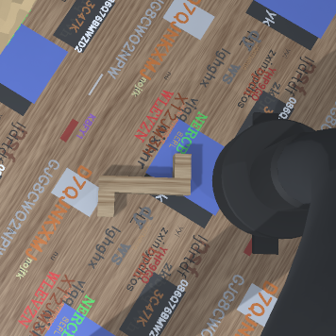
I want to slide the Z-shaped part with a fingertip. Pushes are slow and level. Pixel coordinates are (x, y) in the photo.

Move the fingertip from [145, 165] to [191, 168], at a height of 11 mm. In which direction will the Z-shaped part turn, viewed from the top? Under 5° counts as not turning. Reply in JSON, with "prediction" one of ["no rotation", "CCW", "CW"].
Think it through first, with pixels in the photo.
In the photo, it goes mostly right.
The center of mass is at [144, 185].
The push's line passes above the center of mass.
Pushing right, above the center of mass, turns it clockwise.
Answer: {"prediction": "CW"}
